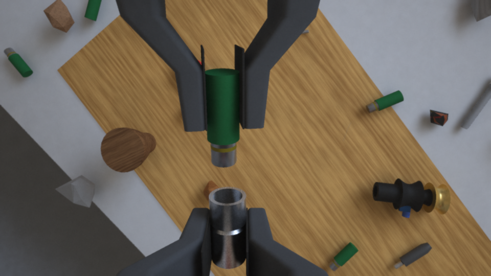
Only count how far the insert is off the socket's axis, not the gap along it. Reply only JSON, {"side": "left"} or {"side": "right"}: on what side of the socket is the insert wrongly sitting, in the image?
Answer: {"side": "left"}

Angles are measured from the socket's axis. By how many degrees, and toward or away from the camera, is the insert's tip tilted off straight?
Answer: 4.2 degrees, away from the camera.

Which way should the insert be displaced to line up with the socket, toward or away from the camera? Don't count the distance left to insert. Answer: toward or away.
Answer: toward

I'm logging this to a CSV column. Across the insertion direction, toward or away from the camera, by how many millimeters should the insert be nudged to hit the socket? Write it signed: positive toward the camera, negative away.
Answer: 8.5

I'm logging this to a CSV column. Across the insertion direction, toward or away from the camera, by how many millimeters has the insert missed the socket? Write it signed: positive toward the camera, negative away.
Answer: -8.5
